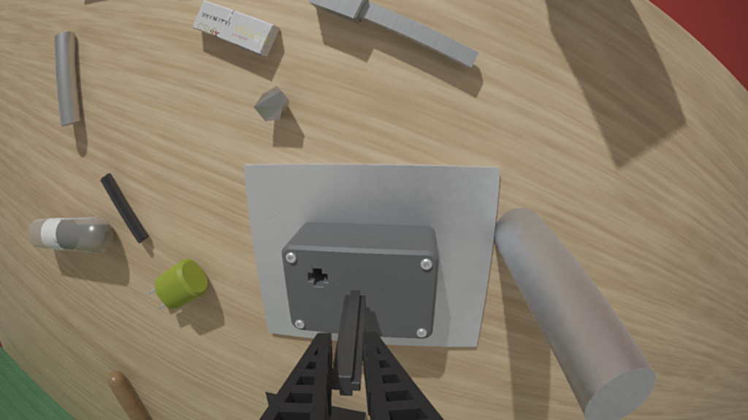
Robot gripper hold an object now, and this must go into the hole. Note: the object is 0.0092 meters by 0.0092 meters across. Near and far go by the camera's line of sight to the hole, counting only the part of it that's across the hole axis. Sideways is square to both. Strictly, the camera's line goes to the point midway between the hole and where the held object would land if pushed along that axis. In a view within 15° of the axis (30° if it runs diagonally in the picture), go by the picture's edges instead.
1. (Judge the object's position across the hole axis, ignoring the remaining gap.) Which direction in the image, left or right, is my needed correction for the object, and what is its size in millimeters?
Left, 19.2 mm

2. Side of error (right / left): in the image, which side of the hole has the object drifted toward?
Right

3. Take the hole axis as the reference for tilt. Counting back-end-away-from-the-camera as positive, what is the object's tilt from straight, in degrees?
-4 degrees

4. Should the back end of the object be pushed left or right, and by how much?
Left, 5°
